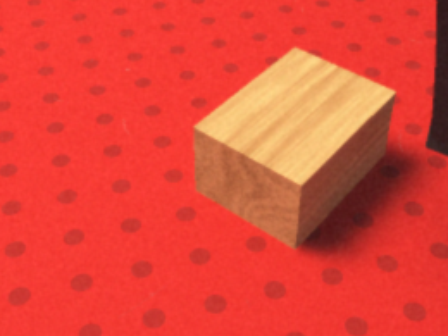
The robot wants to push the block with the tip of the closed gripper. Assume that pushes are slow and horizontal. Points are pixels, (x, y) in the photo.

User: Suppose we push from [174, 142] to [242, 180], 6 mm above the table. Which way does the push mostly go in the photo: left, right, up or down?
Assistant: right

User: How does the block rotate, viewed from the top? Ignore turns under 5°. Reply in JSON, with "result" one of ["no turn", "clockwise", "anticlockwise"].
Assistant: {"result": "anticlockwise"}
